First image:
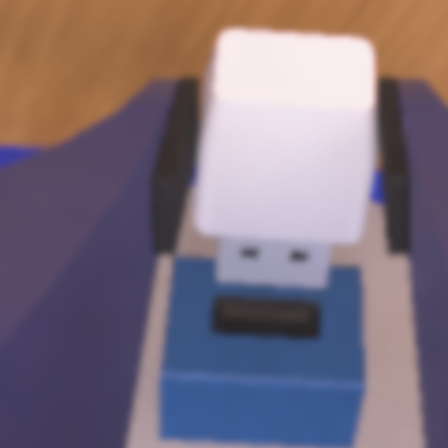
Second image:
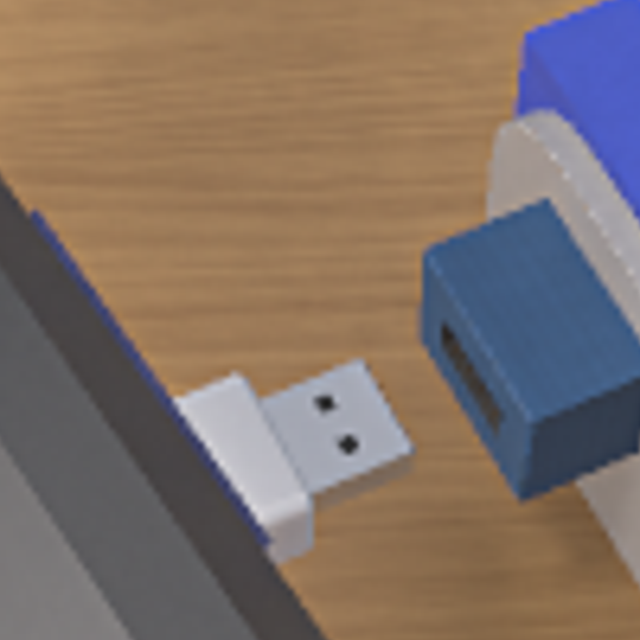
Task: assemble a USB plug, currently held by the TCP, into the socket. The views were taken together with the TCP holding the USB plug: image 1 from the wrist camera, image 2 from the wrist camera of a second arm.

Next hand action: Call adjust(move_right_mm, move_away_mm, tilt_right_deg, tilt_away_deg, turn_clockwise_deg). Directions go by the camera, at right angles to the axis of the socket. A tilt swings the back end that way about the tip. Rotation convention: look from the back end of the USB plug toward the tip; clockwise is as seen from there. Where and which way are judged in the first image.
adjust(0.0, -0.2, 0, 0, 0)
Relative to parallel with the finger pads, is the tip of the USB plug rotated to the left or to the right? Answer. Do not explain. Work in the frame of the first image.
Left
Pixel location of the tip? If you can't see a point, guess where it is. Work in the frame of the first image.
(271, 267)
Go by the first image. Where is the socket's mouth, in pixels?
(265, 317)
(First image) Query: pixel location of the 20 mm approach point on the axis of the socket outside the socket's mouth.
(278, 209)
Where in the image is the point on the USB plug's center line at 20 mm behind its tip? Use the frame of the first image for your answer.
(285, 150)
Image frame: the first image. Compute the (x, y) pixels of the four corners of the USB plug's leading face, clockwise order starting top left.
(218, 245), (325, 252), (325, 289), (215, 282)
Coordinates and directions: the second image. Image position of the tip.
(387, 415)
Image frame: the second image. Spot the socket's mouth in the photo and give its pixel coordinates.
(471, 378)
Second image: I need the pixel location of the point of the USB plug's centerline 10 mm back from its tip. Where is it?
(297, 452)
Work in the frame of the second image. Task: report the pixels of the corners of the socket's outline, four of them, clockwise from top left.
(443, 317), (502, 412), (498, 439), (441, 345)
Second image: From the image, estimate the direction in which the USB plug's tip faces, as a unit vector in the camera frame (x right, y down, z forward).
[0.90, -0.40, 0.17]
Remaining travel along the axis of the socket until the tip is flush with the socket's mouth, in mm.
9.3 mm
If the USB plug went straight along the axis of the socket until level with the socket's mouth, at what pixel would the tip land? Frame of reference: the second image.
(471, 379)
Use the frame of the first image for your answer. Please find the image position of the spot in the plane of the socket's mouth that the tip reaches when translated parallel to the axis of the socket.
(265, 315)
